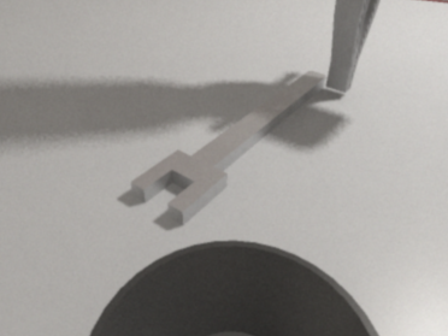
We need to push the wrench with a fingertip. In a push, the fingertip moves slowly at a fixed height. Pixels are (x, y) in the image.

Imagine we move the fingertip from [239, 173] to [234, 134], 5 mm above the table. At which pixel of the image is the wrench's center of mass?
[249, 130]

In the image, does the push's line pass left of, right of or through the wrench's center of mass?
Left of it

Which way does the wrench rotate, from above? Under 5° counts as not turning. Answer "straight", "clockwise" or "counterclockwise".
clockwise
